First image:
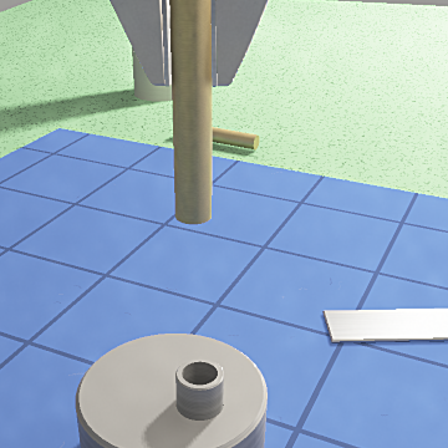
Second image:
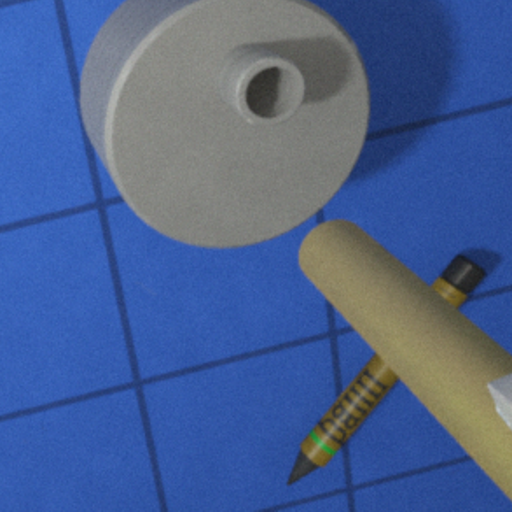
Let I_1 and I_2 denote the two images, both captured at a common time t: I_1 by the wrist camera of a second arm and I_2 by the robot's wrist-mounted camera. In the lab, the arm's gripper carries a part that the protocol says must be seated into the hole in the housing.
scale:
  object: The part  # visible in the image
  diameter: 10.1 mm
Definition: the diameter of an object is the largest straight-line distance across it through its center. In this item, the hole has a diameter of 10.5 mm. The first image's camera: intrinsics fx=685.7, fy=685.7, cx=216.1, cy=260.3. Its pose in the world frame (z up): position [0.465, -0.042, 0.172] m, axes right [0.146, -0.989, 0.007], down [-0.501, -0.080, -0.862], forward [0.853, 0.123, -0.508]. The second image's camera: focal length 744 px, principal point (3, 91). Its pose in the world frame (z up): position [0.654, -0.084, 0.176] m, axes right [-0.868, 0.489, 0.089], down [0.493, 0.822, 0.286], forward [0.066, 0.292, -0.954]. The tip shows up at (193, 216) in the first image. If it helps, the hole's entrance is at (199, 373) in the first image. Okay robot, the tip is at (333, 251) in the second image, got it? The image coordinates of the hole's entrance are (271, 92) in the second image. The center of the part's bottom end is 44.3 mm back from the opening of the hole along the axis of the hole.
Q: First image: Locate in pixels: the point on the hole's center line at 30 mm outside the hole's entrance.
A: (199, 286)

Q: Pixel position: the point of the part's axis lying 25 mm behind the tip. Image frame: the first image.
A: (192, 129)

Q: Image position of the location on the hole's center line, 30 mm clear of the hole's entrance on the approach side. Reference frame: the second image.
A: (354, 147)

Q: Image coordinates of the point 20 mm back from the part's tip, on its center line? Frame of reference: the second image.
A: (421, 336)

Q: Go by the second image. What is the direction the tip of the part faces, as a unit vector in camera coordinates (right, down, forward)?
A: [-0.09, -0.29, 0.95]

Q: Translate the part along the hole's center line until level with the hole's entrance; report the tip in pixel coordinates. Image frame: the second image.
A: (218, 141)

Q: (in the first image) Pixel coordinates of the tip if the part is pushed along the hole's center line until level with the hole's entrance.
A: (194, 344)

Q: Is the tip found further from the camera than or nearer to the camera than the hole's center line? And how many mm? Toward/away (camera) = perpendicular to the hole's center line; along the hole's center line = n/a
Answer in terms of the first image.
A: 13.8 mm further

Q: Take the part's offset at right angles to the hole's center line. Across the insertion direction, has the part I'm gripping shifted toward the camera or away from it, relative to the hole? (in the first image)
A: It has shifted away from the camera.

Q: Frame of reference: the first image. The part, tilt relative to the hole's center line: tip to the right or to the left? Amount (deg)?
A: 0°

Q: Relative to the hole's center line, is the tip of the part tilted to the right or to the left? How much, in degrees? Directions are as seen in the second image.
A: 0°
